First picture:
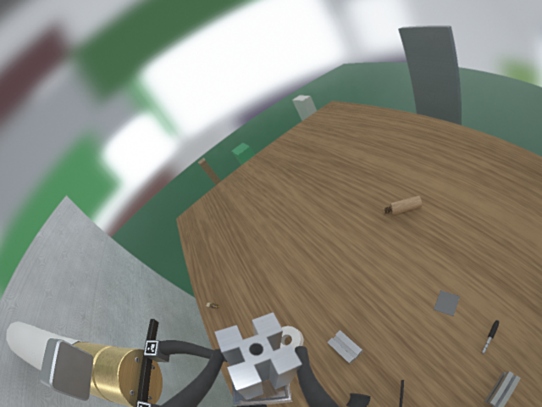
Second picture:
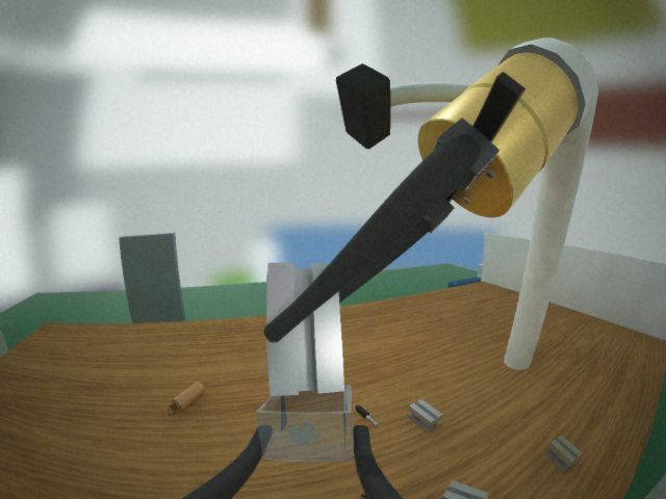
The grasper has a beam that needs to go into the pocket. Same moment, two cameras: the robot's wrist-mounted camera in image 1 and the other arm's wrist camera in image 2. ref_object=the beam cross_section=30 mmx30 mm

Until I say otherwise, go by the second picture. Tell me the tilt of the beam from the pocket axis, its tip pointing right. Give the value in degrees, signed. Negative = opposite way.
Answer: -1
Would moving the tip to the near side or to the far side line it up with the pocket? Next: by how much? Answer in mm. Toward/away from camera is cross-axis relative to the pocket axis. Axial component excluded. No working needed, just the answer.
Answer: Near side, 1.5 mm
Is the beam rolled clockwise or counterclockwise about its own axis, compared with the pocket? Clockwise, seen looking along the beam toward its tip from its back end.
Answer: Counterclockwise
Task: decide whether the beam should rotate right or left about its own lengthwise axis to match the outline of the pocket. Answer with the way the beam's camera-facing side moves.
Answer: Left
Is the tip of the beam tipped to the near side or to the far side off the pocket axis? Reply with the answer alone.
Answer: Near side
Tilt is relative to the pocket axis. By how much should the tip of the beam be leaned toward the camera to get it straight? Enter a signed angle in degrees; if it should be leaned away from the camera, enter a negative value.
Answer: -7°
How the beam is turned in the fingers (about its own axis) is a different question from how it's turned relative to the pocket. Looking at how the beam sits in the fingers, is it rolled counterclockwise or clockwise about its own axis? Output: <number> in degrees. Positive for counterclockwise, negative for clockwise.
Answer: 23
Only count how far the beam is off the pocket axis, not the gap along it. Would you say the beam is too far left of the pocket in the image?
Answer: Yes
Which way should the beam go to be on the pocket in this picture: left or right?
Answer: right
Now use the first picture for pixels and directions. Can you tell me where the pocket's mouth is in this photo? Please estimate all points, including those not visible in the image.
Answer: (259, 377)
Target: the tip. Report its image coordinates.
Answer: (259, 372)
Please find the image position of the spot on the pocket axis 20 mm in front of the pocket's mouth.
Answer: (254, 372)
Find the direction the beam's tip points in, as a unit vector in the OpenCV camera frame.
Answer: [-0.02, 0.82, 0.57]
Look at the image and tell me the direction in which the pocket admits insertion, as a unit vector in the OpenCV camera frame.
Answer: [0.11, 0.81, 0.57]
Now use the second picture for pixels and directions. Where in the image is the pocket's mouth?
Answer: (309, 397)
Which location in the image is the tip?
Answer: (302, 388)
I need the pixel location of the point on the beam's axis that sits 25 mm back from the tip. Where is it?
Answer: (300, 334)
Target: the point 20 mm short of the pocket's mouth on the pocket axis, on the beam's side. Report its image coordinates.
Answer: (306, 355)
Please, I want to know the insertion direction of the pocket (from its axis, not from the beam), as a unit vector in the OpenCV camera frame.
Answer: [0.06, 0.98, -0.21]
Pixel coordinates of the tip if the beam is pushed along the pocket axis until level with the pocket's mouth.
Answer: (303, 397)
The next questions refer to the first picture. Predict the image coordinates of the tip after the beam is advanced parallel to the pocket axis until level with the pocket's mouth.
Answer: (260, 373)
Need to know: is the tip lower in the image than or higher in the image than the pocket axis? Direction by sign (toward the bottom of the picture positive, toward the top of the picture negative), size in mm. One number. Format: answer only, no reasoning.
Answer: -2.9
